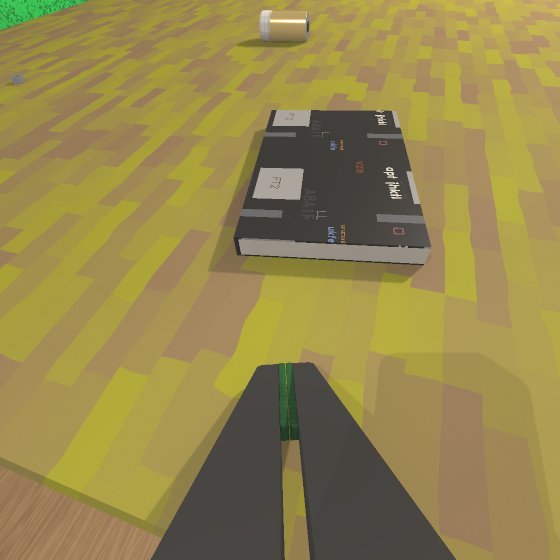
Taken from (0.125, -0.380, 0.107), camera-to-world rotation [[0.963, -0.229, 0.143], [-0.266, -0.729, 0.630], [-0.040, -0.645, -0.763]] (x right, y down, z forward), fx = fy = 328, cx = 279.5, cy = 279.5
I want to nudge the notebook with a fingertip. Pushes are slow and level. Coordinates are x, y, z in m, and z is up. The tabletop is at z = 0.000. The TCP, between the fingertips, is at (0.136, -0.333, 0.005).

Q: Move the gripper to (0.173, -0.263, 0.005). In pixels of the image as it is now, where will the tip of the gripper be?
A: (320, 217)

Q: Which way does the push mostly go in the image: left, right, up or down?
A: up

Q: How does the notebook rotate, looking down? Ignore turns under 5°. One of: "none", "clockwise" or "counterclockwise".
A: none

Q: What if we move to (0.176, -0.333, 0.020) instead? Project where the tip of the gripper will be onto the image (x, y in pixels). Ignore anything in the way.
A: (406, 312)
